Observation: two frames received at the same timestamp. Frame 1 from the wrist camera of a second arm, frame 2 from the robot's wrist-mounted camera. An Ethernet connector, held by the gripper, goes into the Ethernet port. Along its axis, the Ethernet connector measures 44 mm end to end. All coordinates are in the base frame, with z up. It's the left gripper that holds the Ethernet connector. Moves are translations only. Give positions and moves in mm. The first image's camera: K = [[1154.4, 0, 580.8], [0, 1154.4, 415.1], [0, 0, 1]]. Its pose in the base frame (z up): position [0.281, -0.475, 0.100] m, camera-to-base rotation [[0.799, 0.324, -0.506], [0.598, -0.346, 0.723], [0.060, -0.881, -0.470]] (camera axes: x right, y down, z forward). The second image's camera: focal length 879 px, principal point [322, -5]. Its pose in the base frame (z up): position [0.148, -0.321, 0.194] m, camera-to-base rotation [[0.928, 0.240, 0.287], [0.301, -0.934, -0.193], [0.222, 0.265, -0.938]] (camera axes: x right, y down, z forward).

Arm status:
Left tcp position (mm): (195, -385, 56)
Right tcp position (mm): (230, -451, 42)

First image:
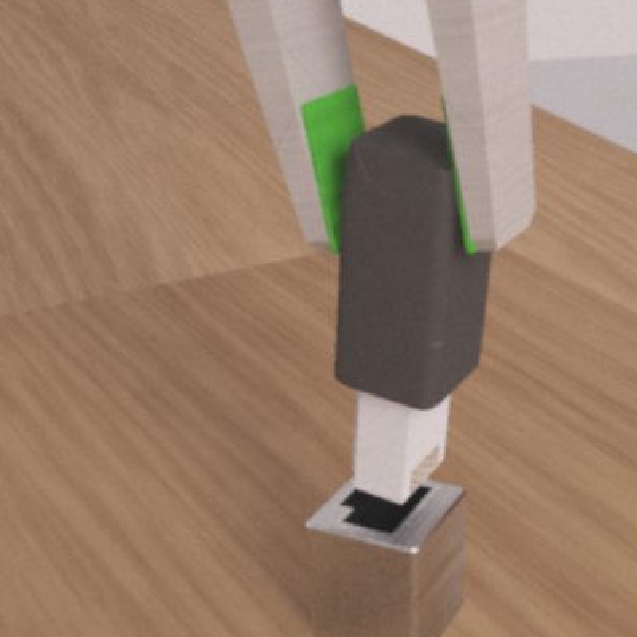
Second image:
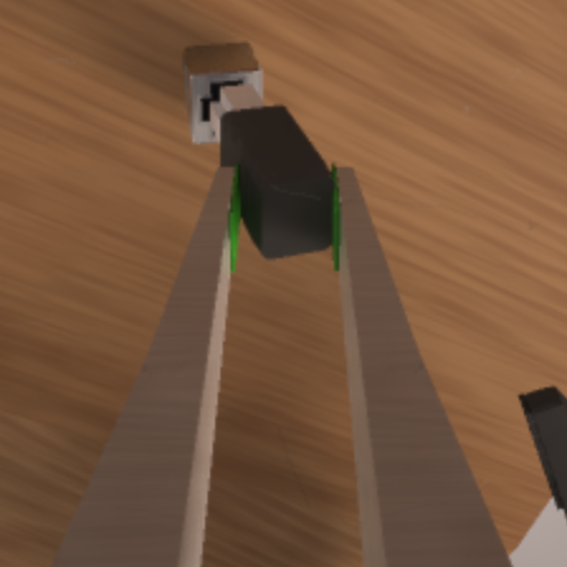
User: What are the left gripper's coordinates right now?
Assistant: (195, -385, 56)

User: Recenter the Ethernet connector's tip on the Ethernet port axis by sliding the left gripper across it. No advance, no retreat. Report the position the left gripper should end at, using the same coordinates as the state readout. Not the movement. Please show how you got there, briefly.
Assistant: Now at (195, -385, 56)
Move by (-1, -1, 0)
x: 195 - 1 = 194
y: -385 - 1 = -386
z: 56 + 0 = 56
=> (194, -386, 56)
